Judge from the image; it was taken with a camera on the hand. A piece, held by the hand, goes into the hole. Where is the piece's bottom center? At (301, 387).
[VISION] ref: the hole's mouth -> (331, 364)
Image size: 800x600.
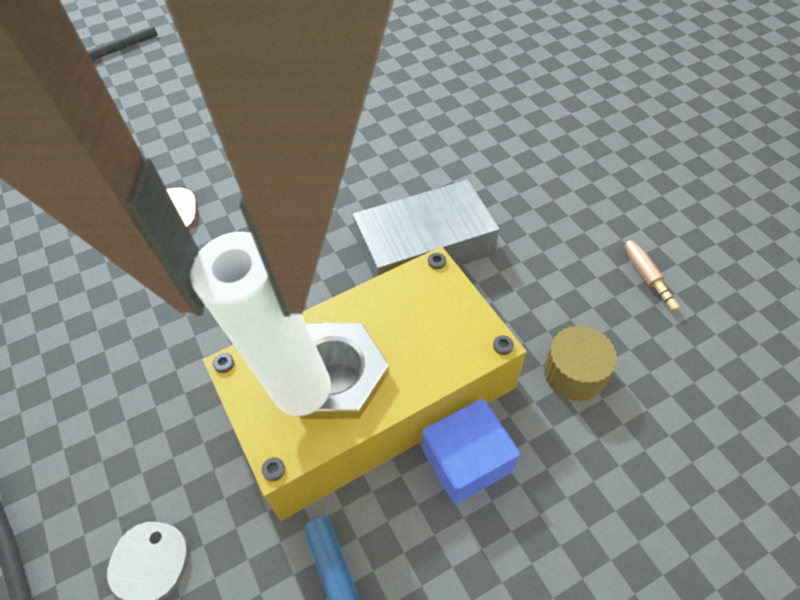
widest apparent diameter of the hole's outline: 61 px
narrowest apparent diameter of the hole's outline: 52 px
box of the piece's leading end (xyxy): [272, 360, 330, 415]
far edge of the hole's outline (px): (324, 339)
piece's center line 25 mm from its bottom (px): (280, 351)
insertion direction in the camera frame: [0.02, 0.58, 0.82]
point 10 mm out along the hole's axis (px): (327, 348)
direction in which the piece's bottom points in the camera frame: [0.08, 0.51, 0.86]
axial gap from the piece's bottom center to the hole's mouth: 6.4 mm
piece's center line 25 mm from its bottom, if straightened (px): (286, 344)
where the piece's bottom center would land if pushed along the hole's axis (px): (304, 396)

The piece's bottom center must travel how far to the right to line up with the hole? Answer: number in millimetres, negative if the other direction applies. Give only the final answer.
+10.7

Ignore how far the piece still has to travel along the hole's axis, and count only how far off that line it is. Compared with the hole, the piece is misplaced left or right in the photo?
Left

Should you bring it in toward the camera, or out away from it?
Out away from it

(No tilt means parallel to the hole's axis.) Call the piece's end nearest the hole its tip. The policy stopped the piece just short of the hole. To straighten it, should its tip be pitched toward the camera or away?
Its tip should be pitched toward the camera.

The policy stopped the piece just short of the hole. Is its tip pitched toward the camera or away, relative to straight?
Its tip is pitched away from the camera.
